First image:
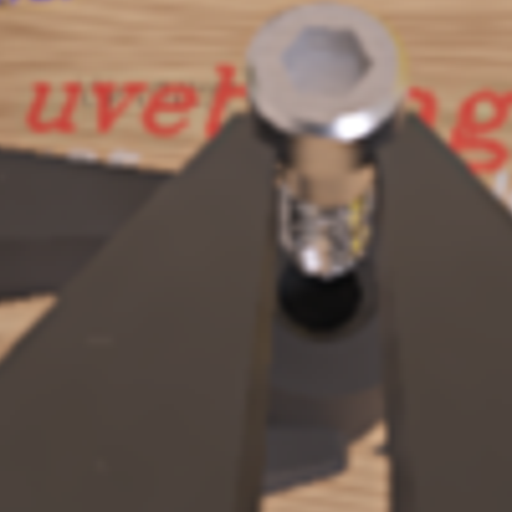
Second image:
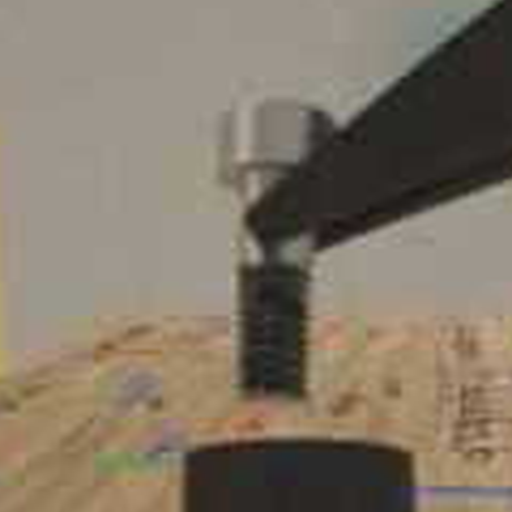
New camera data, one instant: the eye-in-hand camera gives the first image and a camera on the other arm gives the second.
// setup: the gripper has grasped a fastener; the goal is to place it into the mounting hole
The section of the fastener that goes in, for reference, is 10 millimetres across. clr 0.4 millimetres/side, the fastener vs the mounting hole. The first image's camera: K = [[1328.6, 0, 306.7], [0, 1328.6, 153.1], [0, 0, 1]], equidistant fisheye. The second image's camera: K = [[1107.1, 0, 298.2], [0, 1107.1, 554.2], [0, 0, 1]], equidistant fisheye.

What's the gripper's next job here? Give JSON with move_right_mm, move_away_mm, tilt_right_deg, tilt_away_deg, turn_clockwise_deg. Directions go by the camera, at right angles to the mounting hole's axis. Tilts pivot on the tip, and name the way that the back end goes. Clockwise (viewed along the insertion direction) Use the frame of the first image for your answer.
{"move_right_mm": 0.9, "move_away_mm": -3.1, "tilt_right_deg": 6, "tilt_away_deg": 2, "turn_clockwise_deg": 0}
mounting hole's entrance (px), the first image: (321, 286)
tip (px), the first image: (326, 237)
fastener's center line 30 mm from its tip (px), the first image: (326, 103)
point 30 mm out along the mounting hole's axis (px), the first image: (353, 166)
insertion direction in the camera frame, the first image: [-0.10, 0.49, 0.86]
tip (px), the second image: (272, 403)
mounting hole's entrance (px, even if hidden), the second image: (298, 458)
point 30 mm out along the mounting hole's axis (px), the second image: (298, 230)
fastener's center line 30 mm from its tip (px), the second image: (276, 172)
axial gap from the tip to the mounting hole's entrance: 7 mm
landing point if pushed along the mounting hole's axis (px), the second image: (272, 457)
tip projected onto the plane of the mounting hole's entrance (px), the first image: (319, 262)
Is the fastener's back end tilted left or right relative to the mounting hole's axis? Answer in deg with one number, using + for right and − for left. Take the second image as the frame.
1
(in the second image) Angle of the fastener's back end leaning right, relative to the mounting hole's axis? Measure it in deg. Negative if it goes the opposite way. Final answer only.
1
